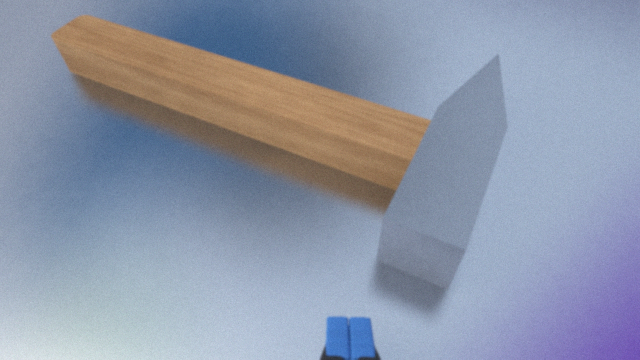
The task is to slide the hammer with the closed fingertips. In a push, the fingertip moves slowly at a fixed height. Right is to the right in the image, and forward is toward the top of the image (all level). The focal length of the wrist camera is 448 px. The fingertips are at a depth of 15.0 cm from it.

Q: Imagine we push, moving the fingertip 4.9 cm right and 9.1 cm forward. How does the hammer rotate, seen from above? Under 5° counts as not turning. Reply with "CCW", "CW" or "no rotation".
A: CCW

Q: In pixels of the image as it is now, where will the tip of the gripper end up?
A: (446, 140)

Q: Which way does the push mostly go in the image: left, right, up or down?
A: up
